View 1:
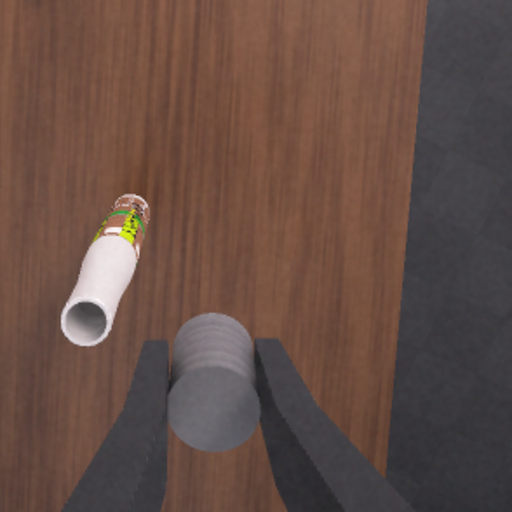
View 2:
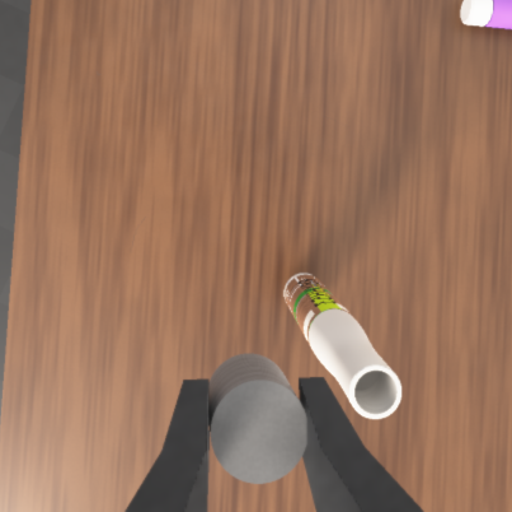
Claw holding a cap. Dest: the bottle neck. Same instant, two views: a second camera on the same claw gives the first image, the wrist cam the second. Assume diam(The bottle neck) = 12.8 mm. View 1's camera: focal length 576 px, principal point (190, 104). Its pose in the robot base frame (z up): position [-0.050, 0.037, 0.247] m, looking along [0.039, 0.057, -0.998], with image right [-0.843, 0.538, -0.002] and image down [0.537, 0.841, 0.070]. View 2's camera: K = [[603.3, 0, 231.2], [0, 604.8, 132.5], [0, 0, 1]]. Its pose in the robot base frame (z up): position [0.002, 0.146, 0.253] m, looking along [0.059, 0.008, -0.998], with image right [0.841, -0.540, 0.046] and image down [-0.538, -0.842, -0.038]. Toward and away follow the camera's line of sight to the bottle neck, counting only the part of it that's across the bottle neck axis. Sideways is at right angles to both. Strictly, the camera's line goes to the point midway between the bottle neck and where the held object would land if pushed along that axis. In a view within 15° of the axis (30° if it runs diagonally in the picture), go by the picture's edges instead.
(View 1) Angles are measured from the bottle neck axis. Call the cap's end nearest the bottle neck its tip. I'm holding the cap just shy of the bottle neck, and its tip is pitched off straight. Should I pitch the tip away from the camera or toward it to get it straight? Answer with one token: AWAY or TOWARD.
AWAY
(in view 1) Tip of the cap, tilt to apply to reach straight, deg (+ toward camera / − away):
-5°
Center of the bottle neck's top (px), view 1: (85, 322)
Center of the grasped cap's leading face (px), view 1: (213, 349)
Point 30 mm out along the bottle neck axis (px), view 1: (57, 390)
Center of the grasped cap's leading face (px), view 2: (247, 396)
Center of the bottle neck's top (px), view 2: (375, 392)
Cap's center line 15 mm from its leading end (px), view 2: (256, 420)
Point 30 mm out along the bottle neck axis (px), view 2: (420, 453)
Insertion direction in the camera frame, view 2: [-0.05, 0.04, 1.00]
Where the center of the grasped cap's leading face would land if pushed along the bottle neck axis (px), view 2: (245, 382)
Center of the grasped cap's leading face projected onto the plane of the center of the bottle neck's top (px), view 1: (211, 333)
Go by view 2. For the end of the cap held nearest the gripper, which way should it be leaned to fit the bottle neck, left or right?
left
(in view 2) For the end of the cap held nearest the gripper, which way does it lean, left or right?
right
